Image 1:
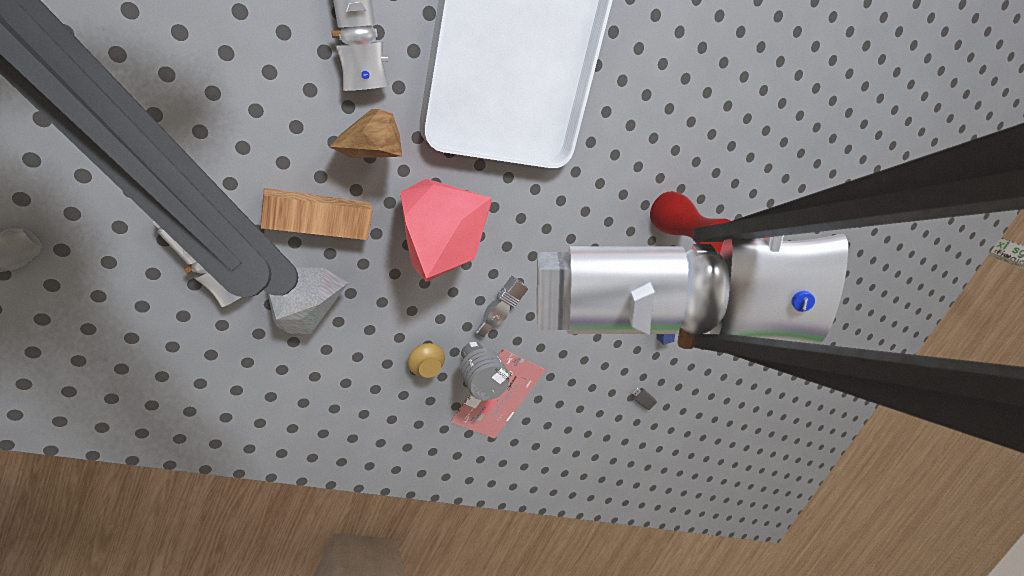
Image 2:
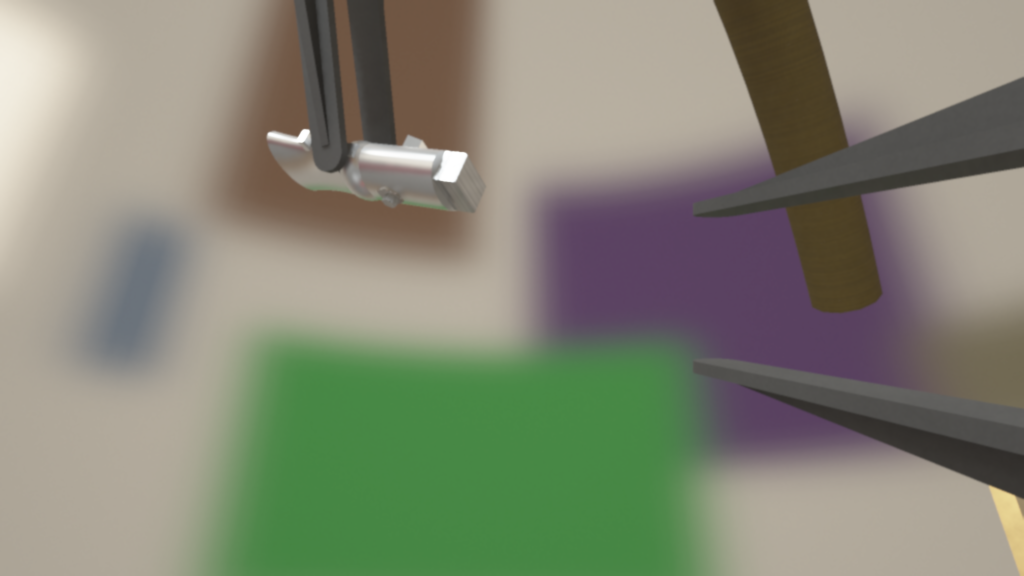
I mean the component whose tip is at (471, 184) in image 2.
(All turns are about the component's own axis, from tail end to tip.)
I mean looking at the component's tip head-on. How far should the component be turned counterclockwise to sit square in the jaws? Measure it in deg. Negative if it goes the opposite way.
27
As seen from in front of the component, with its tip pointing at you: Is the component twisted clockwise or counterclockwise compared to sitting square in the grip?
clockwise
